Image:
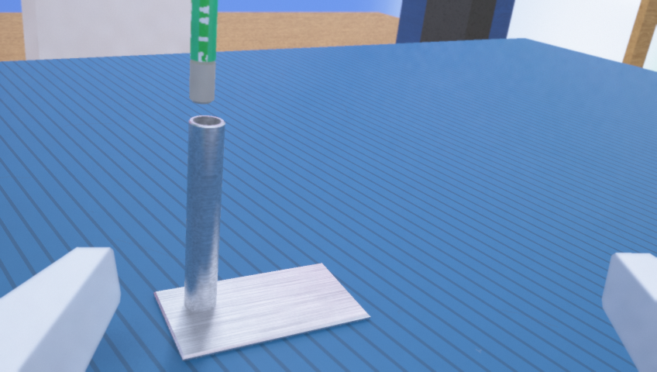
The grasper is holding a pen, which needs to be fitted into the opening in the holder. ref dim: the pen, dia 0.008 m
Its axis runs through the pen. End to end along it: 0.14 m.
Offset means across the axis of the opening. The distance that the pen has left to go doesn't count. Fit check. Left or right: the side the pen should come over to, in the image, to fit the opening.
Right

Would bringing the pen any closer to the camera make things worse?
Yes
